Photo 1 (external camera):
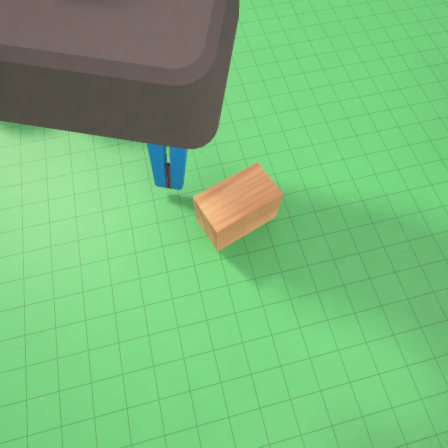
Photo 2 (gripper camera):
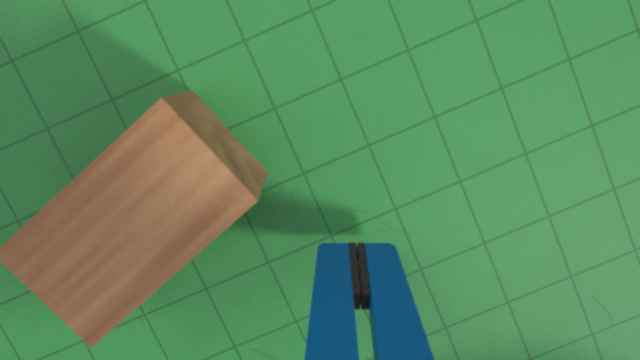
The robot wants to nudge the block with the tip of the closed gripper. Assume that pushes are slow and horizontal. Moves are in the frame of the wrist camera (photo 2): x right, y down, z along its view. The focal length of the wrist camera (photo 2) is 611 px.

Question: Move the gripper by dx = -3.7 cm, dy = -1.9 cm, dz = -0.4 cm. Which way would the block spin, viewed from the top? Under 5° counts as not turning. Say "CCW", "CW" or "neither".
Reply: CCW

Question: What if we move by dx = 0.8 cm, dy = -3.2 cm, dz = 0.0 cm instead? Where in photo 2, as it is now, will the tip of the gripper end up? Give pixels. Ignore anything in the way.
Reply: [396, 94]

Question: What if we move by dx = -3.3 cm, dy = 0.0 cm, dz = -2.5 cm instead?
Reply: [162, 267]
